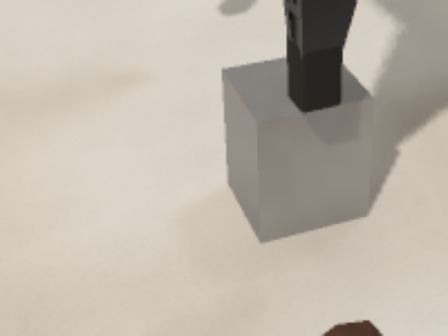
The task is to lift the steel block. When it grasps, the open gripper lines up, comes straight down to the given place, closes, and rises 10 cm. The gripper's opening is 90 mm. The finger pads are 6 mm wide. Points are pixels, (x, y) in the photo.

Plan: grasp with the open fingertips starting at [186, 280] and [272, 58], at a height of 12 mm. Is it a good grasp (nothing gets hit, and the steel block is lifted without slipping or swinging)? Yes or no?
No
